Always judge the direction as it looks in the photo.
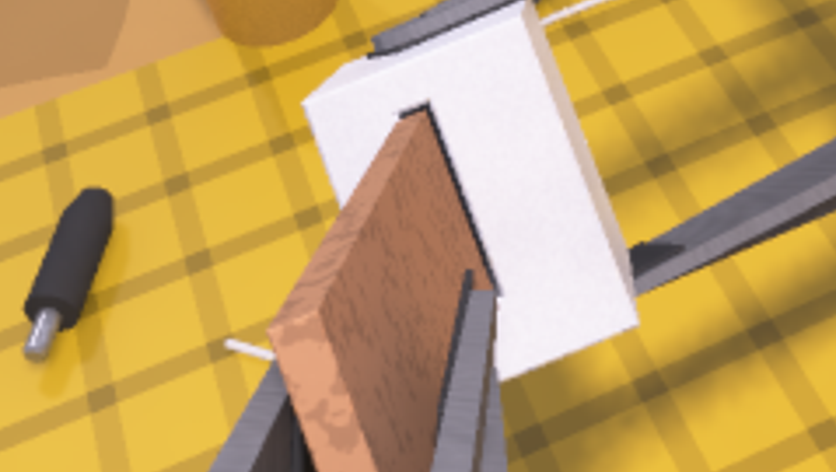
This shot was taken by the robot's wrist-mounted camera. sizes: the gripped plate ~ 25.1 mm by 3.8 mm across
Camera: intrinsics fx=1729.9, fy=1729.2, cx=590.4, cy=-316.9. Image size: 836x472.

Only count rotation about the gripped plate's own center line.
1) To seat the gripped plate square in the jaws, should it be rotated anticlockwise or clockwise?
Clockwise
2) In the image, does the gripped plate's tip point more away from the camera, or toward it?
Away
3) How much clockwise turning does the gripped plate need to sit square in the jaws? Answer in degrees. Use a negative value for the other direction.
23
